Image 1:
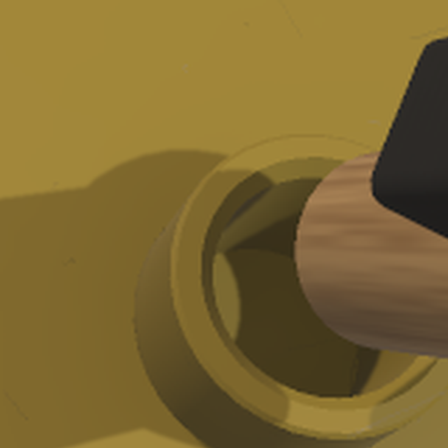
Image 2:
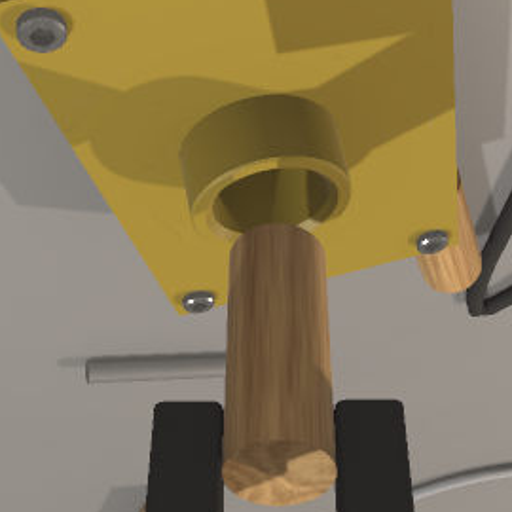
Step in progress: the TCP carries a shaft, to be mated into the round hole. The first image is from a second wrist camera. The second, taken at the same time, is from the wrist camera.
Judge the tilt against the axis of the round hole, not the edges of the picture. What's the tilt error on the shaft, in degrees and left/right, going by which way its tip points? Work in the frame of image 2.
8° right
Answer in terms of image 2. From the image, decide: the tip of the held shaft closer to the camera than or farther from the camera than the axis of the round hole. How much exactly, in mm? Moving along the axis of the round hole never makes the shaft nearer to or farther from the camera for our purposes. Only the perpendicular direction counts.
Closer, 0.5 mm
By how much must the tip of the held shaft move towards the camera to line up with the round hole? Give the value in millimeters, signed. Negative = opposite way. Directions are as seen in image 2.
-0.5
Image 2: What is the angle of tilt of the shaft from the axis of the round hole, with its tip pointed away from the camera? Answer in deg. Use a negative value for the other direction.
+18
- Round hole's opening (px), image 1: [333, 280]
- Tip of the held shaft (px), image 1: [388, 250]
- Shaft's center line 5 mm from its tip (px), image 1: [418, 251]
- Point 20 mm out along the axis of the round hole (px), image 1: [432, 191]
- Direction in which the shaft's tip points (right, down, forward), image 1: [-0.57, -0.01, 0.82]
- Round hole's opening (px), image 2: [272, 208]
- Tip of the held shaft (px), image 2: [277, 260]
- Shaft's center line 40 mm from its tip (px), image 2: [279, 470]
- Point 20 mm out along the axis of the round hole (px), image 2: [296, 319]
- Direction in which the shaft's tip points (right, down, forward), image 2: [-0.01, -0.78, 0.62]
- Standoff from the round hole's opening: 9.6 mm
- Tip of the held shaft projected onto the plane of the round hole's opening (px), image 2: [266, 208]
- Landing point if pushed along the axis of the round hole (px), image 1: [343, 289]
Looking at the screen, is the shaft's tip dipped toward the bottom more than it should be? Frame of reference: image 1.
No
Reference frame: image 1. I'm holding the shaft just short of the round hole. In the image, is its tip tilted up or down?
Up
